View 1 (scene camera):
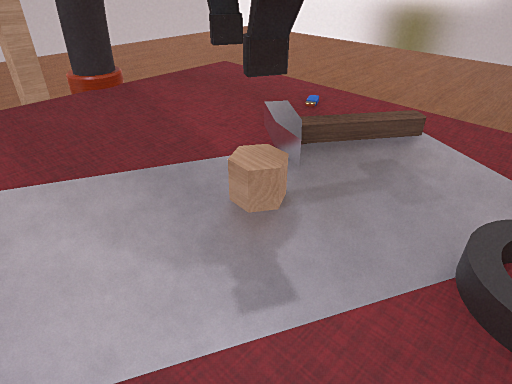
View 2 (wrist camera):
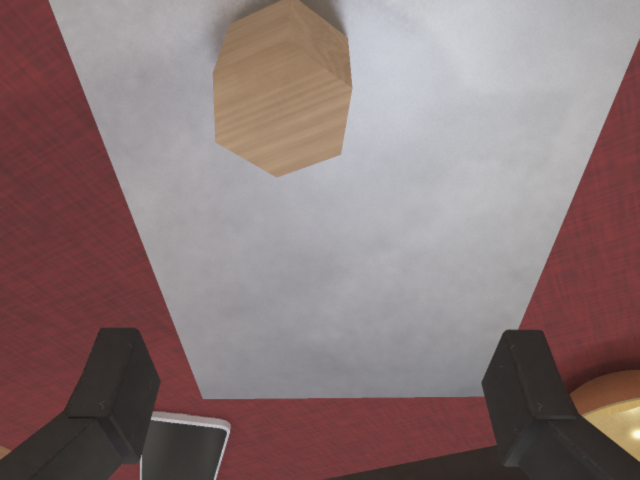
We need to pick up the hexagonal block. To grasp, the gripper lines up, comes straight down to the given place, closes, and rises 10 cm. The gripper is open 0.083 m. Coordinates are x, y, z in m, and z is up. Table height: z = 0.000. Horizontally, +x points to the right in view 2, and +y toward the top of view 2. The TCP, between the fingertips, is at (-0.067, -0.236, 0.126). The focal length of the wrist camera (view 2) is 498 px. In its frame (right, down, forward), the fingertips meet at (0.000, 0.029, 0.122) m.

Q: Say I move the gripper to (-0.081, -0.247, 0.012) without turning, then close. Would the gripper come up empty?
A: Yes

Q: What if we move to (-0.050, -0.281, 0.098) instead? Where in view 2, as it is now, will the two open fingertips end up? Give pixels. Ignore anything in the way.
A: (249, 357) and (488, 358)

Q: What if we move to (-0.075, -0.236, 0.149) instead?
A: (84, 447) and (475, 449)

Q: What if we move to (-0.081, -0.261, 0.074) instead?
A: (164, 268) and (397, 269)

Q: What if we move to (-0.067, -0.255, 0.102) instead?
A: (186, 321) and (456, 323)

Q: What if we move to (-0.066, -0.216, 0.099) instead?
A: (162, 222) and (486, 223)

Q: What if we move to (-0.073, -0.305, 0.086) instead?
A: (199, 365) and (407, 366)

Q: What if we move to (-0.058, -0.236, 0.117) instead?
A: (192, 324) and (514, 325)

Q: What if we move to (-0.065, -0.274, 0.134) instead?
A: (182, 455) and (472, 456)
